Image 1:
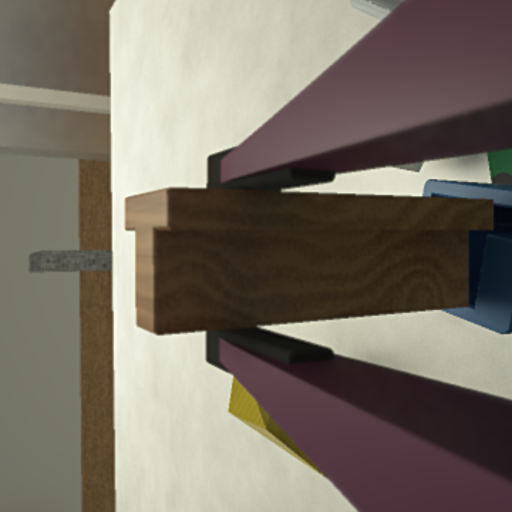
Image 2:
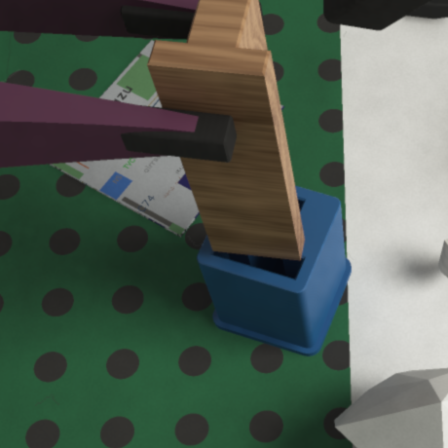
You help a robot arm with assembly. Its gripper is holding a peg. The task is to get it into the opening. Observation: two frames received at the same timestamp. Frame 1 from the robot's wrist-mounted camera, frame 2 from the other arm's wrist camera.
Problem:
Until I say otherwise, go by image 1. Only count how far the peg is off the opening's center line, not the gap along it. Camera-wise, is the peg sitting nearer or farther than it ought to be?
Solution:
nearer
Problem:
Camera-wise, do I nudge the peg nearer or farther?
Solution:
farther
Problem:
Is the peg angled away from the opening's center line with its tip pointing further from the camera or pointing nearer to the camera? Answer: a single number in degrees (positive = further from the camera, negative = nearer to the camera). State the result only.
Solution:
1
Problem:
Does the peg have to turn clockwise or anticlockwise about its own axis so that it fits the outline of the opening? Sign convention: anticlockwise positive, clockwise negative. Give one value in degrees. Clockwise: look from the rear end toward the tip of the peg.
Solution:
-11
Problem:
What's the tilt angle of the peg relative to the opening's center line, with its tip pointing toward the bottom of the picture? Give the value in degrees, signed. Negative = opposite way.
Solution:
-1
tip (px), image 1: (450, 253)
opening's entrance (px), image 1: (462, 251)
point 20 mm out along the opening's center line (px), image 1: (408, 251)
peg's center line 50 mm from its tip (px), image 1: (297, 257)
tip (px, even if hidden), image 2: (265, 218)
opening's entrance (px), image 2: (269, 229)
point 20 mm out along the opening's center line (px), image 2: (262, 195)
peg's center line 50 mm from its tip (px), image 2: (241, 120)
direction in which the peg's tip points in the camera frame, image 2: [0.02, 0.44, 0.90]
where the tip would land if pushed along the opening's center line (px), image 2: (267, 227)
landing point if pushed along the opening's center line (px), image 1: (465, 253)
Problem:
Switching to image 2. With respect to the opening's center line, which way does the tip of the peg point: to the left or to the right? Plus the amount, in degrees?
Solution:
right, 1°
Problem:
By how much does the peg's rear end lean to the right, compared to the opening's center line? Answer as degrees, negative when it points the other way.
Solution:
-1
